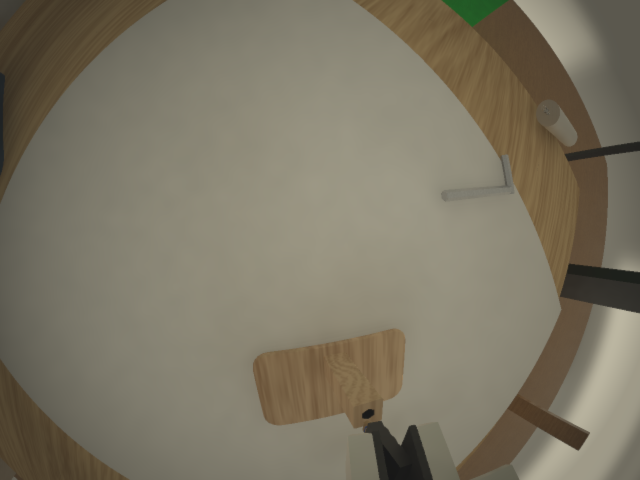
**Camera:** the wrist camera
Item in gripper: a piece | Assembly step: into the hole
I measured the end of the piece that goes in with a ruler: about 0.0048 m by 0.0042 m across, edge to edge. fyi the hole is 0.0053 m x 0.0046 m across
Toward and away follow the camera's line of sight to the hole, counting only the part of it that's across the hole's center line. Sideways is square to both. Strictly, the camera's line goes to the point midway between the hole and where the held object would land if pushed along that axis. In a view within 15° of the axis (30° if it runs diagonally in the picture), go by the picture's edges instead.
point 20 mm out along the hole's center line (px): (394, 451)
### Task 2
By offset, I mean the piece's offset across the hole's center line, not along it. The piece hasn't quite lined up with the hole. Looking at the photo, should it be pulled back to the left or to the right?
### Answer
It should be pulled back to the right.
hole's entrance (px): (368, 414)
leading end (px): (366, 422)
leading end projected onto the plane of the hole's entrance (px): (361, 415)
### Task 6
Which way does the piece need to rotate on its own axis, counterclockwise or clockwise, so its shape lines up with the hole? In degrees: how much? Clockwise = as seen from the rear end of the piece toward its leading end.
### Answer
Hard to tell from this view: somewhere between 1.0° clockwise and 28.0° counterclockwise. I'd look again from closer, or from another side.
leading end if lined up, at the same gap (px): (373, 421)
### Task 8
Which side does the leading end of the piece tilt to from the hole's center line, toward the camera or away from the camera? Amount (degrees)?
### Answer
1.9° away
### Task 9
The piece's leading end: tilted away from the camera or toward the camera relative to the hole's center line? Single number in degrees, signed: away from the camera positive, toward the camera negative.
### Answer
1.9
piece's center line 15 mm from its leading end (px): (386, 450)
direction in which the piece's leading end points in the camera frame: [-0.25, 0.00, 0.97]
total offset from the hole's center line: 2.6 mm
